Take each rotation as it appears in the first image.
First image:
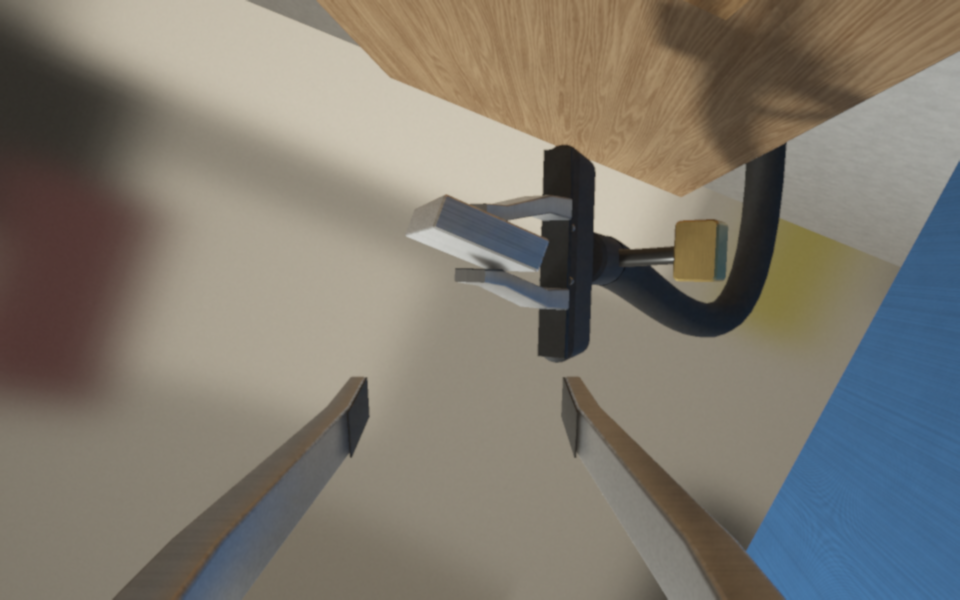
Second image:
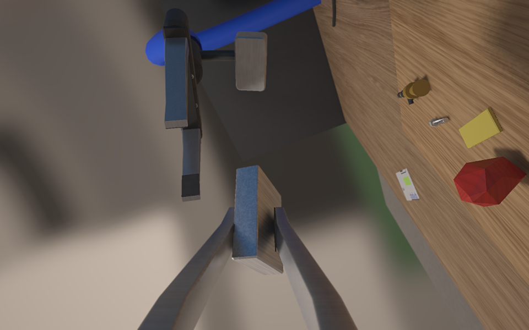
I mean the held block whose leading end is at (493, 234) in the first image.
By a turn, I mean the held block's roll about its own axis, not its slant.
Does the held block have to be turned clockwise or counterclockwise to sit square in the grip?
counterclockwise
